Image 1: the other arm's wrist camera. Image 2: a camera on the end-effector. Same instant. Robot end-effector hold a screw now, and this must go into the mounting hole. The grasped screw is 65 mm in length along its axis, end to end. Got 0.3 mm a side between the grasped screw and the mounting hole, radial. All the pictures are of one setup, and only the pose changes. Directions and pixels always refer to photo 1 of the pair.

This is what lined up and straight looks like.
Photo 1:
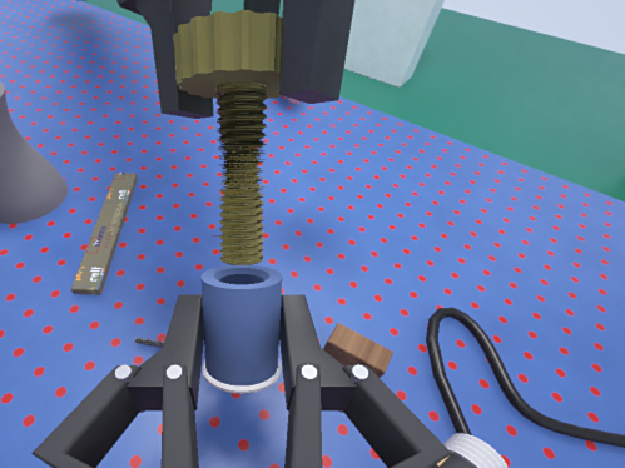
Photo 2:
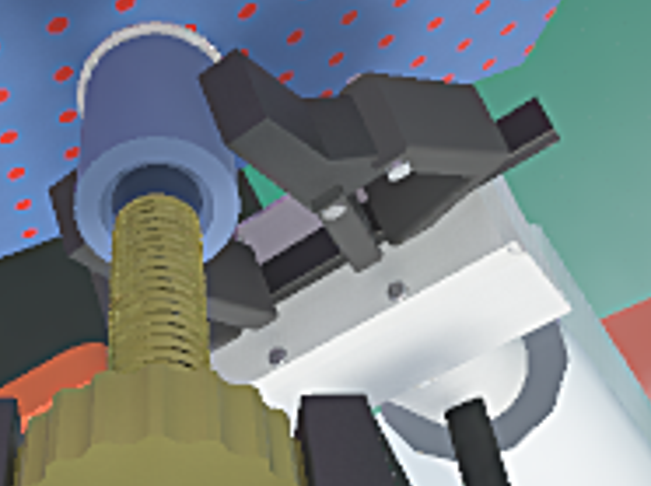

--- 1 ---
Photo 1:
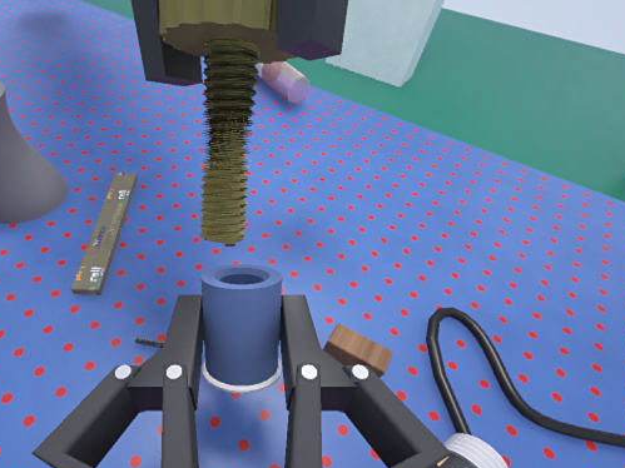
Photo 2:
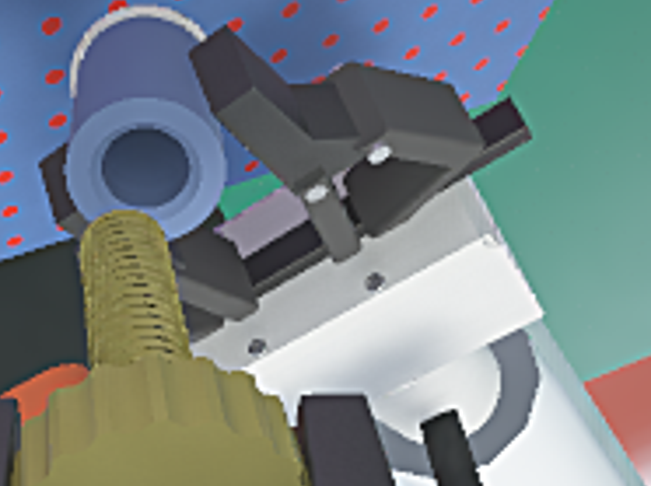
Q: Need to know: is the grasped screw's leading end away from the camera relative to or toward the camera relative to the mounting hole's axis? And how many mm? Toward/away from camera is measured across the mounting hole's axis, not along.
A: 2.1 mm toward
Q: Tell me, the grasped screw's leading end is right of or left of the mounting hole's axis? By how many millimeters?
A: 6.8 mm left
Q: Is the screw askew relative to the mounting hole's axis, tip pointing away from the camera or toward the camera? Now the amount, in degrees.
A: 4° away
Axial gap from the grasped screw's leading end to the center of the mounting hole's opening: 14.5 mm

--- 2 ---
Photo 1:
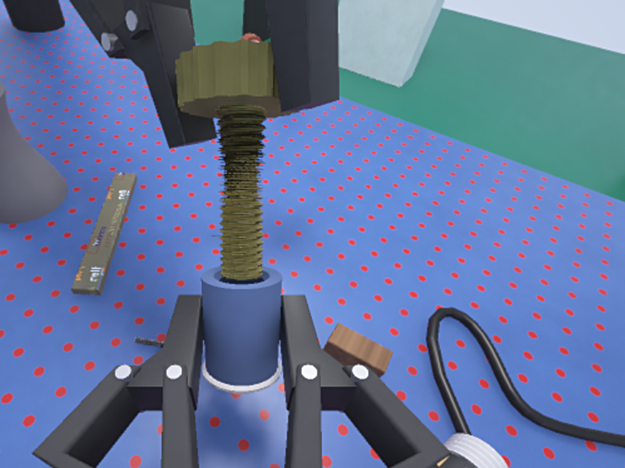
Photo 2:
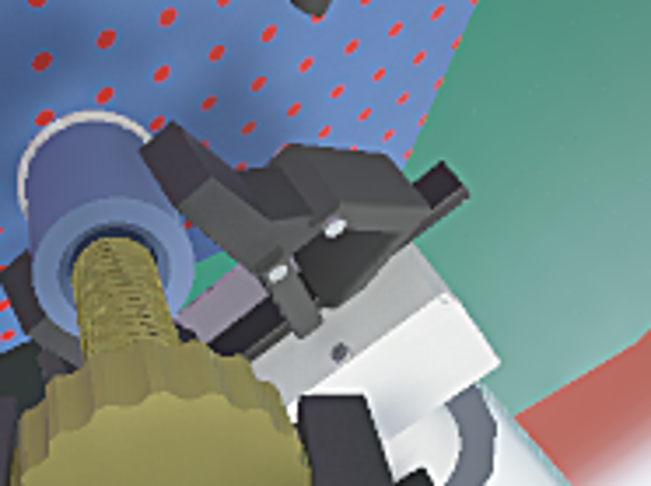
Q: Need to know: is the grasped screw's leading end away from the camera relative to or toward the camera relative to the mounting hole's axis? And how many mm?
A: 0.2 mm away
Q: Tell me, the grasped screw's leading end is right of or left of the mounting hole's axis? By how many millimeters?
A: 0.0 mm
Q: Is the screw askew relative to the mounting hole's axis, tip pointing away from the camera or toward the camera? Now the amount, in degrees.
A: 1° toward
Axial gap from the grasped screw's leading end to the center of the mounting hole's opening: 0.3 mm
